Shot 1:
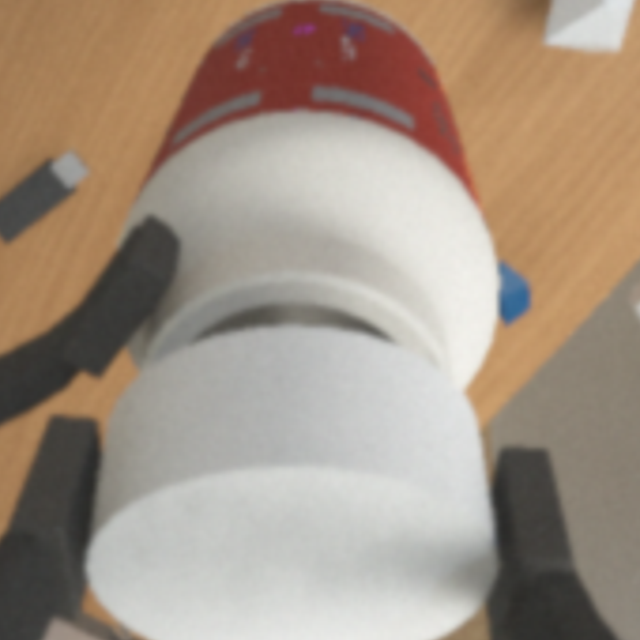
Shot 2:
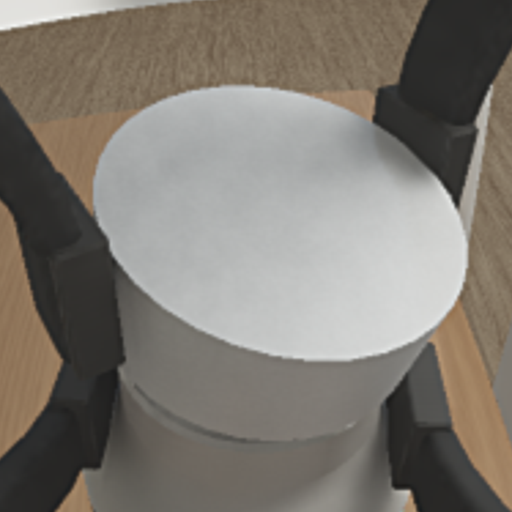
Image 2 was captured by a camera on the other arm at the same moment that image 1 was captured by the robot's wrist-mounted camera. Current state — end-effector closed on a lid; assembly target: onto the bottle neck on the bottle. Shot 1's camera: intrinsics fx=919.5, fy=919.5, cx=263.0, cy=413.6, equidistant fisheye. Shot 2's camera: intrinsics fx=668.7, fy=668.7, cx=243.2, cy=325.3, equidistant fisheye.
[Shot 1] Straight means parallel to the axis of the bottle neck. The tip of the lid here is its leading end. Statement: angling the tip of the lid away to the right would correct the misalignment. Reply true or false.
true

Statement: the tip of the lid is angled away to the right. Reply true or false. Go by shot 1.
false

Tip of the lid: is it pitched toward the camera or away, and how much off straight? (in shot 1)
Toward, 12°

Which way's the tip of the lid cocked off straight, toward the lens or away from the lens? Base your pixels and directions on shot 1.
Toward

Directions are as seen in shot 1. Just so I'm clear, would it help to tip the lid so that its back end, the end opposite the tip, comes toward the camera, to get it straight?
Yes
